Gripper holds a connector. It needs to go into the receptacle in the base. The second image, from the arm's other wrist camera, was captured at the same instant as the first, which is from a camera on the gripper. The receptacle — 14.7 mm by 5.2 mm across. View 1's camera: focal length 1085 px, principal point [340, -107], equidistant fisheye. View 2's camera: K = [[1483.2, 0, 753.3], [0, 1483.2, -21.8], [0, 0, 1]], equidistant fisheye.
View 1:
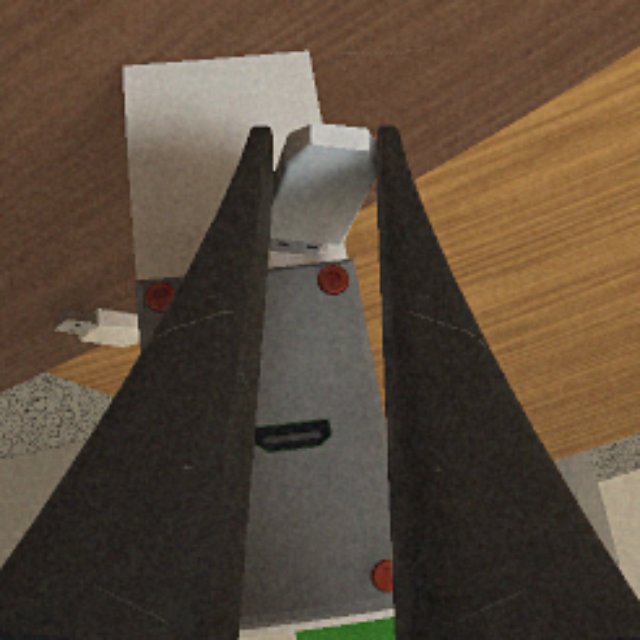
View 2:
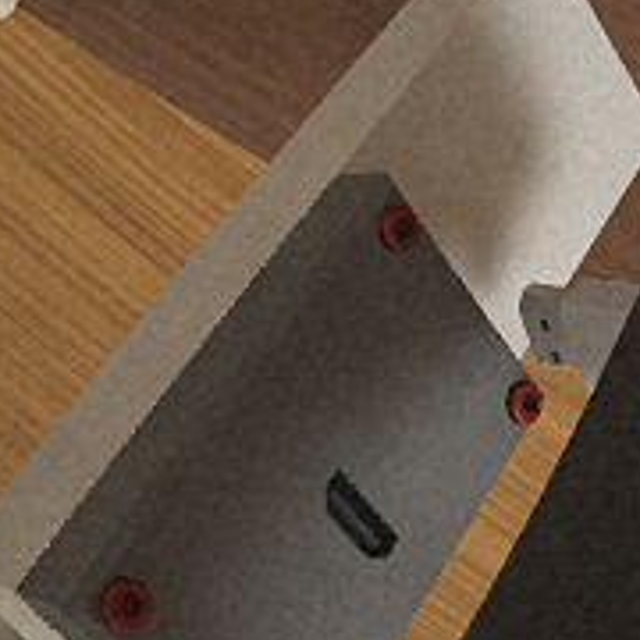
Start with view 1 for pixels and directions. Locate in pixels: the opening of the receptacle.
[292, 436]

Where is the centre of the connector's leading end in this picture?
[294, 244]

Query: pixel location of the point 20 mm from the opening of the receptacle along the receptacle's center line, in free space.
[295, 408]

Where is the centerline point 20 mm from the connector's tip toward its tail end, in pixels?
[312, 201]

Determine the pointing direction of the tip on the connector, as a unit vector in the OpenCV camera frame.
[-0.22, 0.69, 0.69]

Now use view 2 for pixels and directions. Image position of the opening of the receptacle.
[358, 520]

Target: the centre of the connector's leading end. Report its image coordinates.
[534, 328]

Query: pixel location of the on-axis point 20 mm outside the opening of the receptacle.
[467, 539]

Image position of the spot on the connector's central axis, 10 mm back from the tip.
[590, 337]

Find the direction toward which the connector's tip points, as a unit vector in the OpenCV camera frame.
[-0.89, -0.01, 0.46]

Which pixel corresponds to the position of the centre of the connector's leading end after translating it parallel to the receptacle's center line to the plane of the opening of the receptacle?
[523, 328]

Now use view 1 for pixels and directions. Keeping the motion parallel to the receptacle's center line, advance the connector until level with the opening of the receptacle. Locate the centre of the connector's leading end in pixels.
[293, 249]

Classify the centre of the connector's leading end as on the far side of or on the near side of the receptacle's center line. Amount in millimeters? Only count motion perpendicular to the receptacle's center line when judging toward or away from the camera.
42.0 mm to the far side

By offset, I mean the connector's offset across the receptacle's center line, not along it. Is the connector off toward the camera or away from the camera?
away from the camera

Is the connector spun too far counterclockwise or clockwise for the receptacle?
Clockwise

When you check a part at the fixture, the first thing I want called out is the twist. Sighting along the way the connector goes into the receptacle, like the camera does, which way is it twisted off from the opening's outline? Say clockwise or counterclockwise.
clockwise

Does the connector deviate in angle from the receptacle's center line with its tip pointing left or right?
Left

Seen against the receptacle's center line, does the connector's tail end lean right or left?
Right

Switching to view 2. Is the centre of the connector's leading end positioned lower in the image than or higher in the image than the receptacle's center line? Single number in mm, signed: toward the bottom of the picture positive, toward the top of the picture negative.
-29.5

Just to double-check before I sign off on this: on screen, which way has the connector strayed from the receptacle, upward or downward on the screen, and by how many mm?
Upward, 29.5 mm

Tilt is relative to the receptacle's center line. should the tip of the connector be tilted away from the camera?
yes

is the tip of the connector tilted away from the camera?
no
